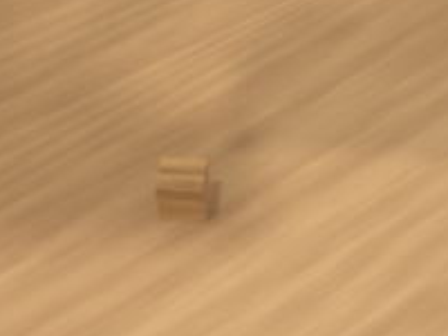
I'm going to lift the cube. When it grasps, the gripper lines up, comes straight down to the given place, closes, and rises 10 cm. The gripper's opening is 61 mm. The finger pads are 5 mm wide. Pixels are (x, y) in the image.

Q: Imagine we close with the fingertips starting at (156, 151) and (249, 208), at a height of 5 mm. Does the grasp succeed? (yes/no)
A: no
